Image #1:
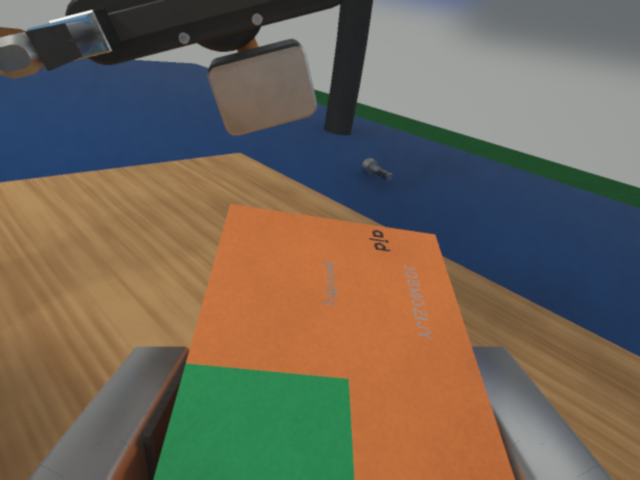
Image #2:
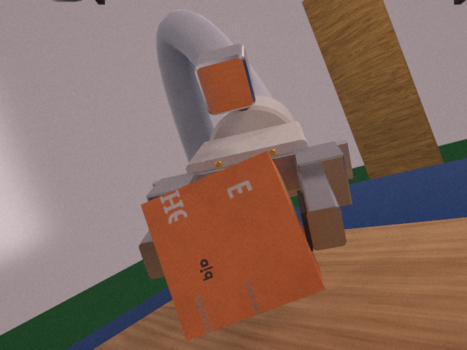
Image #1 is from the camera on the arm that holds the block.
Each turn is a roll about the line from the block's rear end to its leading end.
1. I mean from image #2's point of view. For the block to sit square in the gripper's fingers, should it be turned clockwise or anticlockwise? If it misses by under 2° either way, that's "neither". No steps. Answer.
Clockwise

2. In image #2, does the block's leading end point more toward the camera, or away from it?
Toward

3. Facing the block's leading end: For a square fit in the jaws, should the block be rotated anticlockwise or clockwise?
Clockwise
